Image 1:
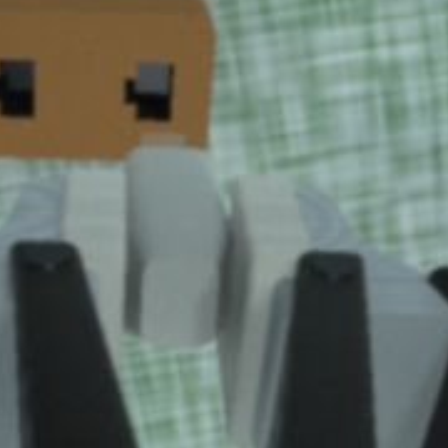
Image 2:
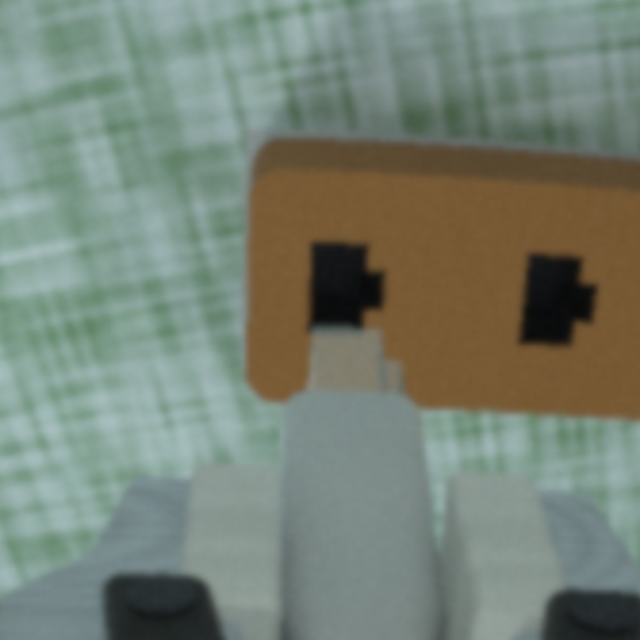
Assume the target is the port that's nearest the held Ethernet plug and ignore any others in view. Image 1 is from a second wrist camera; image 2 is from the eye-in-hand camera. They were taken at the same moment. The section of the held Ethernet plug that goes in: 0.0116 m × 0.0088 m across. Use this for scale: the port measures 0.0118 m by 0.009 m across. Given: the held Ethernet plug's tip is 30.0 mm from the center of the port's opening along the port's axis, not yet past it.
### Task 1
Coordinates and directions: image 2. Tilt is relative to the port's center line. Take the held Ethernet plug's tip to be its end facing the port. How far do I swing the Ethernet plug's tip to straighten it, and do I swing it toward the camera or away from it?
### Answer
8°, away from the camera
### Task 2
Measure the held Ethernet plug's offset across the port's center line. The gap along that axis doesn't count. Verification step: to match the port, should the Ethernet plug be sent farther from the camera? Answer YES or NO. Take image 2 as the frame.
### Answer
YES
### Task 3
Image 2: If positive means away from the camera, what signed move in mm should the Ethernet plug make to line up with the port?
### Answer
+1.1 mm
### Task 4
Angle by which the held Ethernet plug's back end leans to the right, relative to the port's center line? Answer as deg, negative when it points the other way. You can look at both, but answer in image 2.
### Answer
-1
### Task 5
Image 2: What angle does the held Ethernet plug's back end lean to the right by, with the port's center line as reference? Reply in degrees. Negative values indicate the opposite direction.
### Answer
-1
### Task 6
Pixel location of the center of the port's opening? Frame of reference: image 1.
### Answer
[154, 92]
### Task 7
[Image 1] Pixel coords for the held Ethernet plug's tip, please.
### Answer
[162, 168]
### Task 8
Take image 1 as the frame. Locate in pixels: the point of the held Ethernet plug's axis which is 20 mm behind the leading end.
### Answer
[167, 212]
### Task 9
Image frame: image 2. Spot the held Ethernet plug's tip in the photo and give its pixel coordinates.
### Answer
[343, 377]
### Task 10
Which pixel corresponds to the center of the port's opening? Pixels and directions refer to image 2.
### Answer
[337, 289]
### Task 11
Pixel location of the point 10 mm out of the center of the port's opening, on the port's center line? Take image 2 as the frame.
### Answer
[340, 318]
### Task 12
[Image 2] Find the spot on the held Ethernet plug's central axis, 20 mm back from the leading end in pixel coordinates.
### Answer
[349, 494]
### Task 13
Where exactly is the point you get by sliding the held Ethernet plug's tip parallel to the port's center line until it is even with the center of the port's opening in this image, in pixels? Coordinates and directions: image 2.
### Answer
[333, 280]
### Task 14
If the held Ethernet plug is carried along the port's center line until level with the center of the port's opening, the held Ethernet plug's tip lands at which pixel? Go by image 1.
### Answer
[156, 97]
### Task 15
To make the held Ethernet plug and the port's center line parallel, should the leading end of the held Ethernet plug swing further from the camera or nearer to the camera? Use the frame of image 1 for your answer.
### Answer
Nearer
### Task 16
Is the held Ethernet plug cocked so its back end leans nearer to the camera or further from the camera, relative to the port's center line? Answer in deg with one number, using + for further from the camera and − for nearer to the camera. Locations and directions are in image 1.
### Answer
-8
